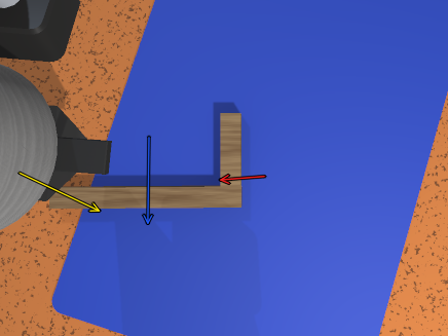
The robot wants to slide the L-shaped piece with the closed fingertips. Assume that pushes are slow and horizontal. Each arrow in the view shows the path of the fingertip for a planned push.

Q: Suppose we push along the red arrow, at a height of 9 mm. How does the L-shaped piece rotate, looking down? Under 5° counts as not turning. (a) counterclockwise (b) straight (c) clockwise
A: b

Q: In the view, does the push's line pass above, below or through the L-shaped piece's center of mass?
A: Through it

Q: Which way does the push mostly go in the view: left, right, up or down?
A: left

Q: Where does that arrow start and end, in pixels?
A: From (264, 176) to (220, 179)
